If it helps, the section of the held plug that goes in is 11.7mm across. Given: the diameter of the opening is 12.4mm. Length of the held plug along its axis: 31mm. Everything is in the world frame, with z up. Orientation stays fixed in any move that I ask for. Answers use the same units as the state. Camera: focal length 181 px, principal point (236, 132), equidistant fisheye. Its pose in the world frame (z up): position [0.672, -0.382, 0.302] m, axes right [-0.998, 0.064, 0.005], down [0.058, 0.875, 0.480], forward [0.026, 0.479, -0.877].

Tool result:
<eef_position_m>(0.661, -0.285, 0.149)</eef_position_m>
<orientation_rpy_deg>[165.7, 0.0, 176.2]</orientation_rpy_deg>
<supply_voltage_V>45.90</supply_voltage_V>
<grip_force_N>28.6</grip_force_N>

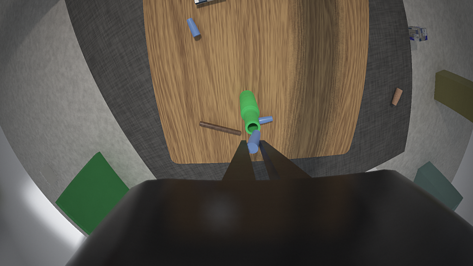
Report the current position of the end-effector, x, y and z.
(0.661, -0.285, 0.149)
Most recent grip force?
28.6 N
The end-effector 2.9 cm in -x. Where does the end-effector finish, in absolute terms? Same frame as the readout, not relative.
(0.632, -0.285, 0.149)
